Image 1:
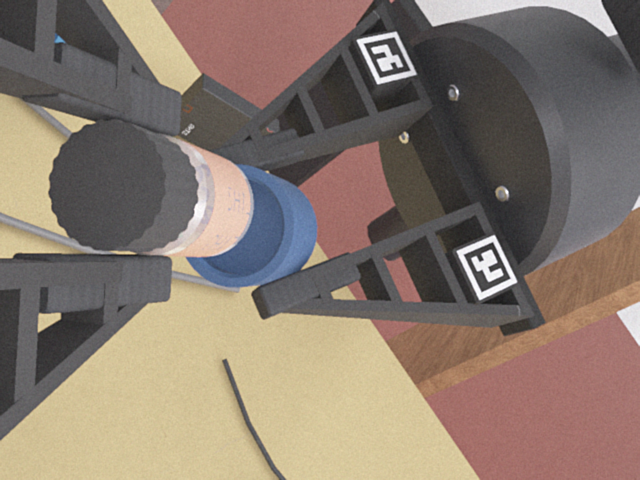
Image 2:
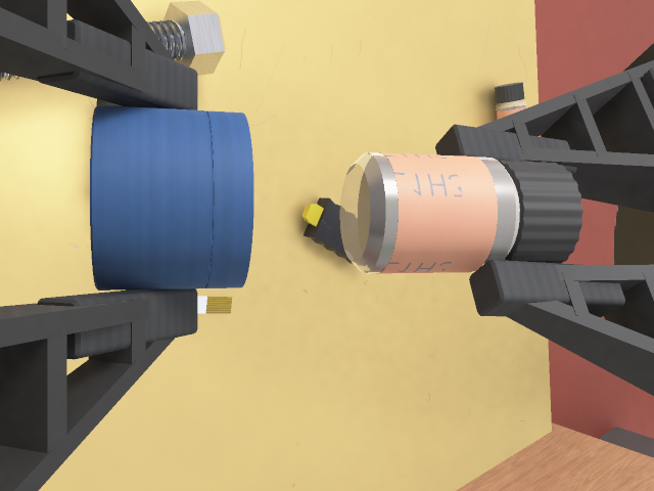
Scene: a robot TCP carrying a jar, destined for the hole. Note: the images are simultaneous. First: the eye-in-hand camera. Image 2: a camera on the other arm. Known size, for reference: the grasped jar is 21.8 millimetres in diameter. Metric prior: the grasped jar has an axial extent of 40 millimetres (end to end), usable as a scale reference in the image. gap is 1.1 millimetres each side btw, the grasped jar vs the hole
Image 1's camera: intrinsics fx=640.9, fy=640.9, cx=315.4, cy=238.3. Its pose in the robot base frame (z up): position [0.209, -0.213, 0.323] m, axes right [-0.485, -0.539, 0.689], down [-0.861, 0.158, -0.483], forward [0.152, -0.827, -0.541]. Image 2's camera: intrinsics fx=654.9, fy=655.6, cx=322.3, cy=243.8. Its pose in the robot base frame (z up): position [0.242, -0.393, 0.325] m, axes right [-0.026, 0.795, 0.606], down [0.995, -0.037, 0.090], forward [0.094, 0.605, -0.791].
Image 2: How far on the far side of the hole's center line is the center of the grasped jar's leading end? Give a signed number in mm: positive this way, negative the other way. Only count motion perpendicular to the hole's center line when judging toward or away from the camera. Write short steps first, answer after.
Image 2: leading end at (354, 213), hole at (240, 201)
Image 1: leading end at (209, 206), hole at (234, 225)
Let g be the gap along the axis, d the offset away from image 2's camera, and s the offset downward in image 2
s ≈ 1.8 mm
In image 2 it looks 20.4 mm out along the axis: 0.99 g - 0.14 d = 20.4
In image 1 it looks 6.0 mm out along the axis: 0.36 g + 0.75 d + 0.56 s = 6.0
Solving: g = 20.2 mm, d = -3.0 mm
Answer: -3.0
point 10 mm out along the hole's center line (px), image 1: (219, 223)
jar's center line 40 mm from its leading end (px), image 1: (106, 184)
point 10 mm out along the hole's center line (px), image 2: (295, 202)
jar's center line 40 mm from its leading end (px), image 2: (547, 215)
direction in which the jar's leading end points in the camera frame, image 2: [-0.96, 0.00, -0.26]
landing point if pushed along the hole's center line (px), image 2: (242, 211)
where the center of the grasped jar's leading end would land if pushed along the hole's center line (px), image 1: (241, 213)
